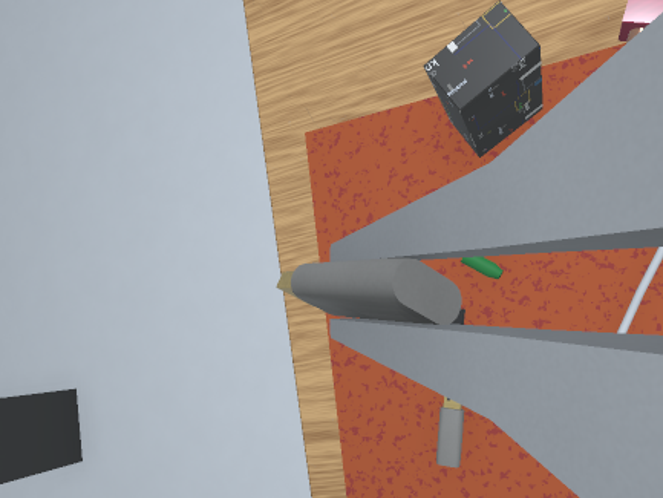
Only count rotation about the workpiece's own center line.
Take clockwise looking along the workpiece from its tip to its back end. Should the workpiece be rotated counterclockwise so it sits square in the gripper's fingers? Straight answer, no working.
no
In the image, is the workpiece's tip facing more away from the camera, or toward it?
away
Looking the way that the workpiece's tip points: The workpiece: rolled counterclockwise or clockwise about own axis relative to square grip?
clockwise
